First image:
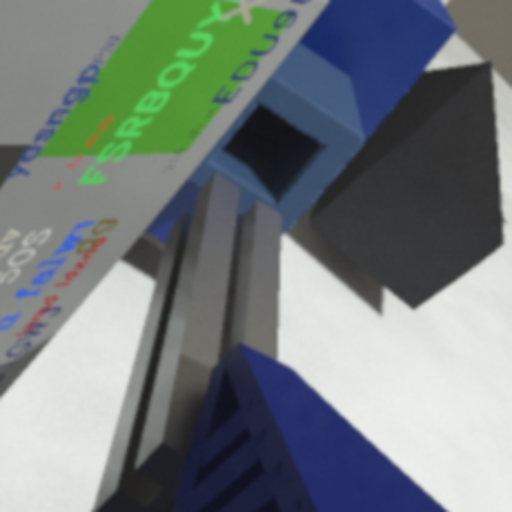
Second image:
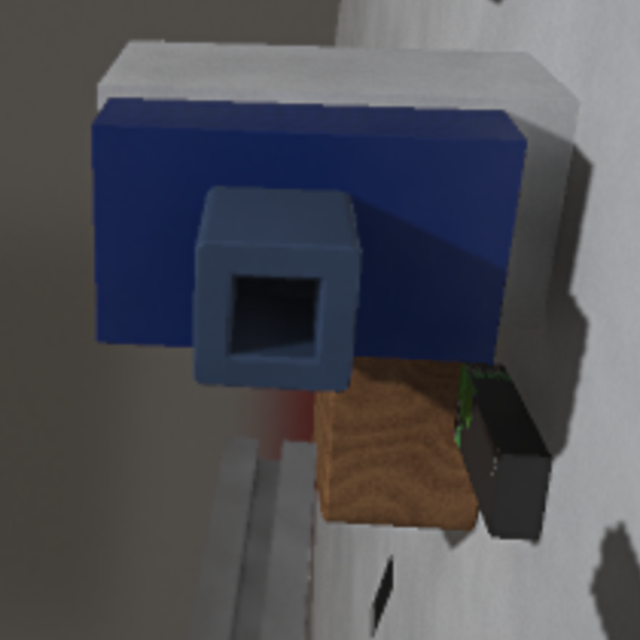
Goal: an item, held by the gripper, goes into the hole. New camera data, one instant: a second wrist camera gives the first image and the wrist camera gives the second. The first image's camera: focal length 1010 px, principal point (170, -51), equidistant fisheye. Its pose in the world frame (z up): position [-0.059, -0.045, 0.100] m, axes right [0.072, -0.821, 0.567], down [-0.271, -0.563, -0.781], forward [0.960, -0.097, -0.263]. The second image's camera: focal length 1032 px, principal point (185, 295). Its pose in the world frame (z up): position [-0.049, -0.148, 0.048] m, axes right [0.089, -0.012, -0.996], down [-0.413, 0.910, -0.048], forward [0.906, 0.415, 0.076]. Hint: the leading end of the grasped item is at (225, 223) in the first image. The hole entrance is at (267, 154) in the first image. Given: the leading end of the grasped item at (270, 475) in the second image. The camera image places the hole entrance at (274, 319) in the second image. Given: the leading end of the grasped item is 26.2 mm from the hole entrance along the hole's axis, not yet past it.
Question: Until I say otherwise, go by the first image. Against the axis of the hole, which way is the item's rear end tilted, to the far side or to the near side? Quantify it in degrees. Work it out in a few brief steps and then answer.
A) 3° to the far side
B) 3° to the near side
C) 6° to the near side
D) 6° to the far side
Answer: If it were straight, the item would be seen about 31° from end-on
It's seen about 25° from end-on
Its rear end leans 31 - 25 = 6° to the near side, so its tip points to the far side
Final answer: C
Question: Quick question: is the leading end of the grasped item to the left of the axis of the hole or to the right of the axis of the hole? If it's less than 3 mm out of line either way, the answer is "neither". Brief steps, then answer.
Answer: Tip at (225, 223), hole at (267, 154)
Gap along the axis ≈ 26.2 mm
Pushed straight in, it lands at (229, 131)
Its miss has a component of 38.0 px left
Scale that way ≈ 6.78 px/mm
Offset = 38.0 / 6.78 = 5.6 mm
Final answer: left
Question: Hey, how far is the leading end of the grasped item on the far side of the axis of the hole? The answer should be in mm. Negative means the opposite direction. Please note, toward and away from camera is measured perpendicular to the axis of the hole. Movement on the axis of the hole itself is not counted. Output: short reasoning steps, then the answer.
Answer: The first image: tip at (225, 223), hole at (267, 154)
The second image: tip at (270, 475), hole at (274, 319)
Let g be the gap along the axis, d the offset away from the first image's camera, and s the offset to the right in the first image
s ≈ -5.6 mm
In the first image it looks 8.4 mm out along the axis: 0.46 g + 0.89 d + 0.04 s = 8.4
In the second image it looks 17.5 mm out along the axis: 0.43 g - 0.51 d - 0.74 s = 17.5
Solving: g = 26.4 mm, d = -3.9 mm
Final answer: -3.9
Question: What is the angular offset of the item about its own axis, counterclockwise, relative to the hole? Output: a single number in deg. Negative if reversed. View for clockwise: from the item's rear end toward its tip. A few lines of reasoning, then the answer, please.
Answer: Across its tip, its midline runs from (191, 201) to (258, 244)
Matched to the hole, that would run from (192, 200) to (257, 245)
So it's rolled about 1° counterclockwise
Final answer: 1
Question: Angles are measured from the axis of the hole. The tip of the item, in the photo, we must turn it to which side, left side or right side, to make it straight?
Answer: left
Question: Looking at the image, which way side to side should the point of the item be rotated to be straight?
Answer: Left
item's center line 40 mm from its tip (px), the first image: (196, 412)
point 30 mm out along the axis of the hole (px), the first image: (270, 266)
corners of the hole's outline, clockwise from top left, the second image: (231, 277), (321, 281), (315, 360), (229, 356)
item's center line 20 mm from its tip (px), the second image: (253, 609)
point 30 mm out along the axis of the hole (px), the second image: (271, 441)
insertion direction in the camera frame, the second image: [0.09, -0.41, 0.91]
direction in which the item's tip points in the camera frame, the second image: [0.15, -0.49, 0.86]
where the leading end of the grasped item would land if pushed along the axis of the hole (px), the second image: (273, 365)
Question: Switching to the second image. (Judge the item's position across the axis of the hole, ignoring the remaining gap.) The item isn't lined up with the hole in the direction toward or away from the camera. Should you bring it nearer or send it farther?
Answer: Nearer
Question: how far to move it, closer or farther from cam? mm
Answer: closer, 6.8 mm
